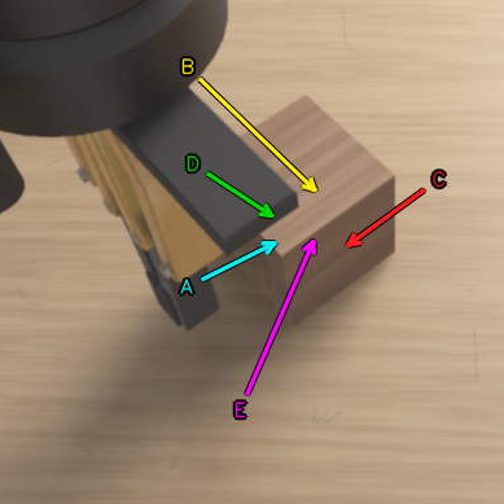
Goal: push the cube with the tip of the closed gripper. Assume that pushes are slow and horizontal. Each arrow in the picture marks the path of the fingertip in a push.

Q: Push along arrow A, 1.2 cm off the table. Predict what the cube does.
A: It slides along with almost no turn.
